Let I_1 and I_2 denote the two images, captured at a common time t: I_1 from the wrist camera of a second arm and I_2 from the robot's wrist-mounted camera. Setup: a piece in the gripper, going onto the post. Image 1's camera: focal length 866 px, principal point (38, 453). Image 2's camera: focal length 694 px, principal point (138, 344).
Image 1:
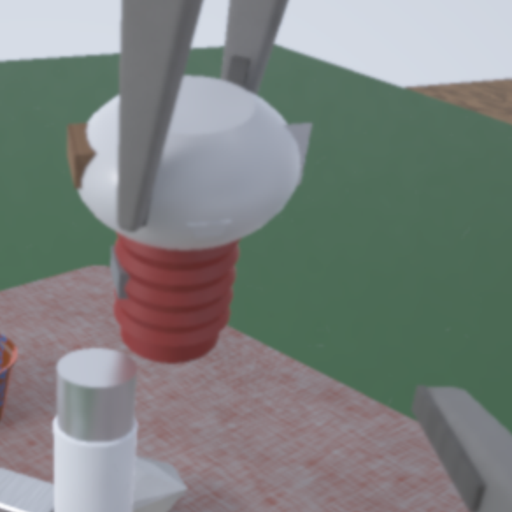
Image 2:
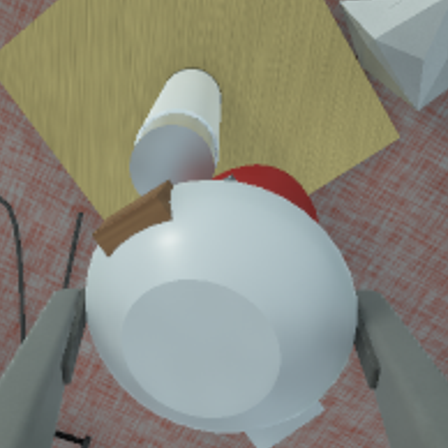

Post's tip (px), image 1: (97, 367)
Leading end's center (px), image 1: (169, 332)
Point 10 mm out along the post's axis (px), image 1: (97, 336)
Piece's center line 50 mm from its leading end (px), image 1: (182, 181)
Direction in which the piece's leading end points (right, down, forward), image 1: [0.04, 0.69, 0.72]
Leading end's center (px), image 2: (257, 217)
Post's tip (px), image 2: (171, 168)
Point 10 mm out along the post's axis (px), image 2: (169, 177)
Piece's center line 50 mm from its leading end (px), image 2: (220, 302)
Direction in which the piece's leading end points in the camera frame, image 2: [0.30, -0.52, 0.80]
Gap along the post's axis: 3.6 mm
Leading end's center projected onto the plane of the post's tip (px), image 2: (257, 213)
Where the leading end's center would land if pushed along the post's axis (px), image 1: (168, 343)
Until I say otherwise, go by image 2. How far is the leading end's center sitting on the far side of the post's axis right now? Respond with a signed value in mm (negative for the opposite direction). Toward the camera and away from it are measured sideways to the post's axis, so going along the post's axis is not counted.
11.9
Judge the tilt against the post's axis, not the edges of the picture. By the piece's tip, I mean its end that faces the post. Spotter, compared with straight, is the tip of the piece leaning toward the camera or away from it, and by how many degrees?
Toward the camera, 5°
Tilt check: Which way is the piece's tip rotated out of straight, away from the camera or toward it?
The tip is rotated 5° toward the camera.
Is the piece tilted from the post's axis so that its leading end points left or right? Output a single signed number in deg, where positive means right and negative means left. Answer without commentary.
11
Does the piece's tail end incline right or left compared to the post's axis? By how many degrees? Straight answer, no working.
Left, 11 degrees
